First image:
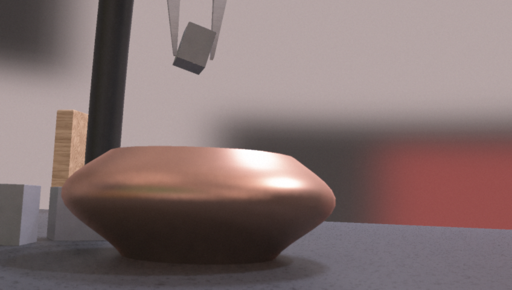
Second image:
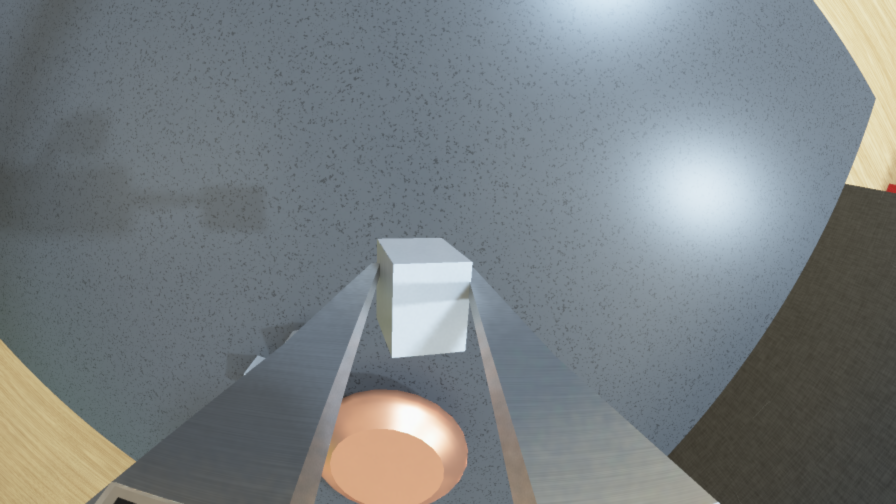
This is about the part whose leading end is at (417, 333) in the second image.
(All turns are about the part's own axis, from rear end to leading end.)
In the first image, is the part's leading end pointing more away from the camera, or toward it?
Toward
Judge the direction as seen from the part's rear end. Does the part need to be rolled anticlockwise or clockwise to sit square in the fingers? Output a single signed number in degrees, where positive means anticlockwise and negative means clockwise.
-15
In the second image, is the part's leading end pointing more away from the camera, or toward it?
Away
